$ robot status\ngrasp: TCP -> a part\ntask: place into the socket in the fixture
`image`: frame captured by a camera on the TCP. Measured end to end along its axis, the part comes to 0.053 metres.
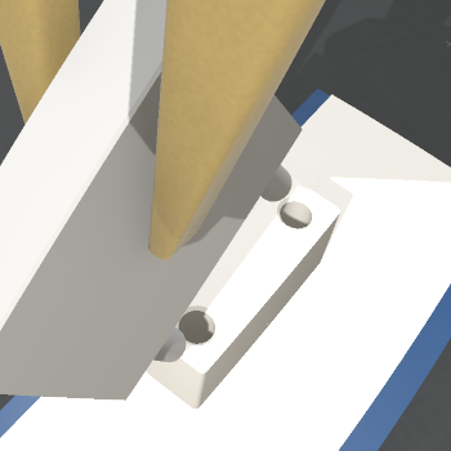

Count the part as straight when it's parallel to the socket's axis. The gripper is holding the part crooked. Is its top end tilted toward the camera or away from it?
toward
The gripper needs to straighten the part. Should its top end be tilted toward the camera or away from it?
away
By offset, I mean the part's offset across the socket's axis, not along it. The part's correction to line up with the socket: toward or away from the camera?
Away
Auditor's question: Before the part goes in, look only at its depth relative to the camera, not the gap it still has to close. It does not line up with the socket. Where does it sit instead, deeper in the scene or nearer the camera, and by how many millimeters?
Nearer the camera, 8.7 mm
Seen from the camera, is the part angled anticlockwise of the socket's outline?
No
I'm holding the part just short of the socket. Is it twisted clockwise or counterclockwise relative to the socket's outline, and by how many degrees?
Clockwise, 2.3 degrees.
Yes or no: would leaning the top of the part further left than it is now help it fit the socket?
no
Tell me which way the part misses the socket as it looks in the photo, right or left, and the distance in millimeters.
Left, 4.8 millimeters
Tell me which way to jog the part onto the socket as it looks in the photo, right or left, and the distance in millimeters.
Right, 4.8 millimeters
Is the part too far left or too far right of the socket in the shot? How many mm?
Left, 4.8 mm
